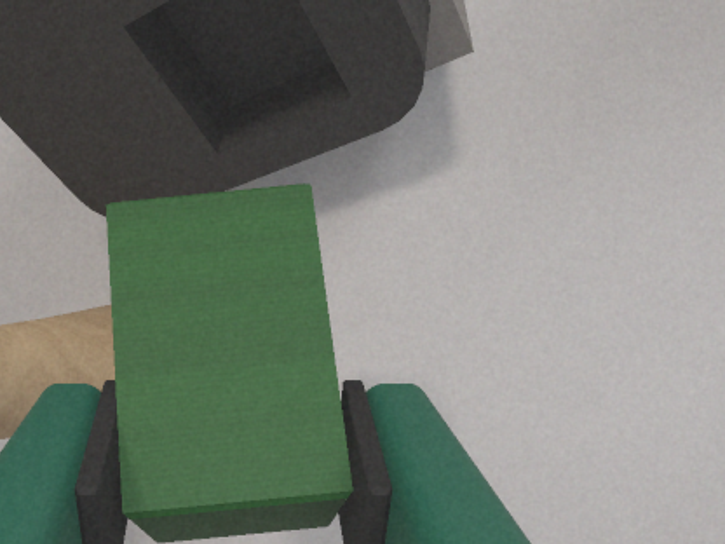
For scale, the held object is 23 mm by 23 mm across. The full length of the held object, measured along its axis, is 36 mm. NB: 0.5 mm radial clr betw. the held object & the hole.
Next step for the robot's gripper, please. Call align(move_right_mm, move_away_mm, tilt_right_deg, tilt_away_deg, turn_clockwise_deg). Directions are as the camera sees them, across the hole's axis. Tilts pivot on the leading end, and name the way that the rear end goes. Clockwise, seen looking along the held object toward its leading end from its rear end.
align(-3.1, -2.9, -19, -12, -32)

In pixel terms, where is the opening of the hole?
[239, 62]

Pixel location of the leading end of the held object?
[213, 240]

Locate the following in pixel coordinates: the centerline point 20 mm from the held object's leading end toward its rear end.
[228, 391]

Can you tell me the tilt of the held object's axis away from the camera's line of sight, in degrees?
61

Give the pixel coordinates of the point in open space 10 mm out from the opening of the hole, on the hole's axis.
[226, 107]

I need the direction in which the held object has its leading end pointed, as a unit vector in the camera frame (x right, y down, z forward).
[-0.09, -0.96, 0.27]

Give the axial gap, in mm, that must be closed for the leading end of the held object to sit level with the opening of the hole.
31.0 mm

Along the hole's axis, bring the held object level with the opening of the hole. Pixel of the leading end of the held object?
[255, 86]
